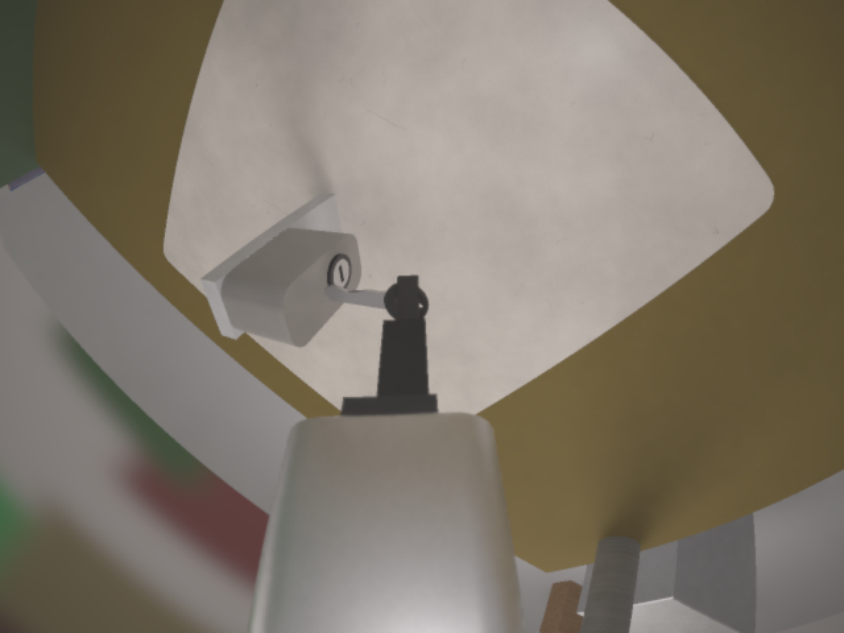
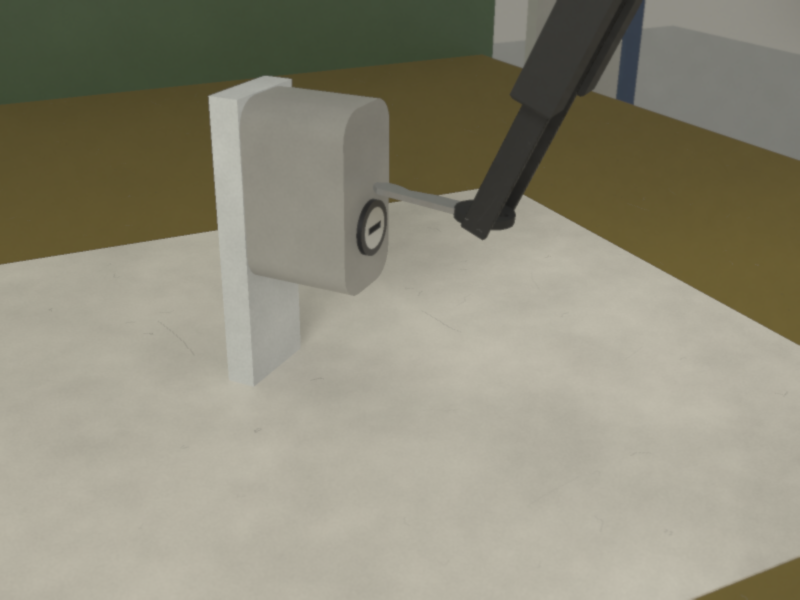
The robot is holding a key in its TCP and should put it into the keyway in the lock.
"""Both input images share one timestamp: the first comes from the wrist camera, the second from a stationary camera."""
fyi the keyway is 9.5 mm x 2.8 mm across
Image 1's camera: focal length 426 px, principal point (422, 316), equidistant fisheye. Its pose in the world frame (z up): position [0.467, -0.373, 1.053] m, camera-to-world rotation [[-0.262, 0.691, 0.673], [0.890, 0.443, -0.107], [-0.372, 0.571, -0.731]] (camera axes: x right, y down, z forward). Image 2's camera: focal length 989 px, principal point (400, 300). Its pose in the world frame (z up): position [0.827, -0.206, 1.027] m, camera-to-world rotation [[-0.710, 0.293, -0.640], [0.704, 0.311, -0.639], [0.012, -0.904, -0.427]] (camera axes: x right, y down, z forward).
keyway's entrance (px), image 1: (341, 273)
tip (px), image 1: (325, 291)
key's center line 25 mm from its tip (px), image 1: (373, 298)
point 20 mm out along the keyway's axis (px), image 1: (376, 279)
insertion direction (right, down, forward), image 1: [-0.93, -0.18, 0.33]
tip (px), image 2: (374, 185)
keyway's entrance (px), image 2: (374, 228)
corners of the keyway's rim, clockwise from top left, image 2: (368, 228), (380, 220), (380, 227), (368, 236)
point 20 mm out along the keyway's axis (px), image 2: (426, 237)
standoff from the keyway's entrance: 0.3 mm
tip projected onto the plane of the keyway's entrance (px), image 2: (374, 185)
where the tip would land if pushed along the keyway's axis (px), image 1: (324, 290)

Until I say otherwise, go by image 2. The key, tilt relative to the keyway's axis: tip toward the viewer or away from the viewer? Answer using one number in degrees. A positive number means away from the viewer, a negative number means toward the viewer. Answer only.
-0.4

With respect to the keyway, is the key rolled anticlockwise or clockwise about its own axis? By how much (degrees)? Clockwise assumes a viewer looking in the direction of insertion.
2.1 deg clockwise

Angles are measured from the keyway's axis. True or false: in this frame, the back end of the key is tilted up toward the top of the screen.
False

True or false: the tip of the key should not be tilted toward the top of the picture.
True

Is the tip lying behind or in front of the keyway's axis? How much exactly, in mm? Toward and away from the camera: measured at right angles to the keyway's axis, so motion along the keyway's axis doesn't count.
6.2 mm in front

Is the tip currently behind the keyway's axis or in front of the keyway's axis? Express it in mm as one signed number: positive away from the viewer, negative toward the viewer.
-6.2

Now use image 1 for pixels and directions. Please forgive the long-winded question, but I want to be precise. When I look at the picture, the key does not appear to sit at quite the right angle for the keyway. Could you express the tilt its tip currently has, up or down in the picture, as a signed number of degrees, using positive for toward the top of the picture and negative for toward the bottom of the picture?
-1.6°
